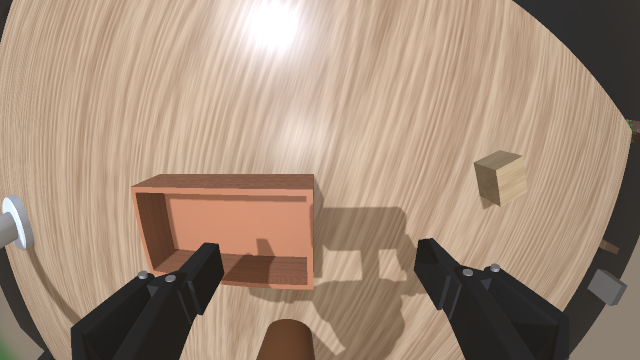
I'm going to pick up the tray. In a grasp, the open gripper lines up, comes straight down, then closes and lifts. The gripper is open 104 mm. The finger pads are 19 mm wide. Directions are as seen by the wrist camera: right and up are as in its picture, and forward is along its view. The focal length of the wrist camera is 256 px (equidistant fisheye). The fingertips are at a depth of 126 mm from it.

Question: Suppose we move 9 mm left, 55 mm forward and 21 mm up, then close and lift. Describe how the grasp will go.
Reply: It's held firmly, and lifts cleanly.
